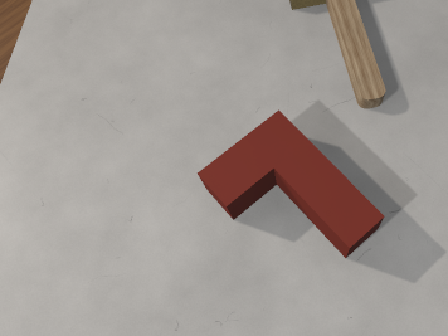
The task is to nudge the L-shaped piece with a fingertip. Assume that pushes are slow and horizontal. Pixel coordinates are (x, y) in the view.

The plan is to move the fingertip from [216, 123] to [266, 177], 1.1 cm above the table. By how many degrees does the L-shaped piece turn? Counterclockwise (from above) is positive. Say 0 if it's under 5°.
13
